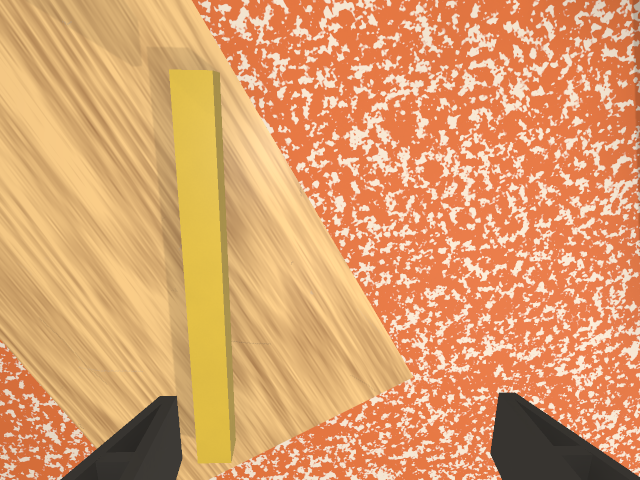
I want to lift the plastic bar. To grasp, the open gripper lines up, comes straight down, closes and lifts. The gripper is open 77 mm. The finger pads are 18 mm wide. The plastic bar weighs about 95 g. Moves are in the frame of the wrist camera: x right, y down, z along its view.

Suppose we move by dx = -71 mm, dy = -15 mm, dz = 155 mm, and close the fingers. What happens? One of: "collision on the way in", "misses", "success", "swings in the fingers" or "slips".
success

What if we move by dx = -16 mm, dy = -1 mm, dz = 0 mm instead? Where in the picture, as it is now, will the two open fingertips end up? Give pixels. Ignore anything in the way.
(115, 422) and (431, 418)

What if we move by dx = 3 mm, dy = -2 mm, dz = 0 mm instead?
(190, 419) and (505, 415)

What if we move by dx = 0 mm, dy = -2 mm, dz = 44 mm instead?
(219, 368) and (445, 366)
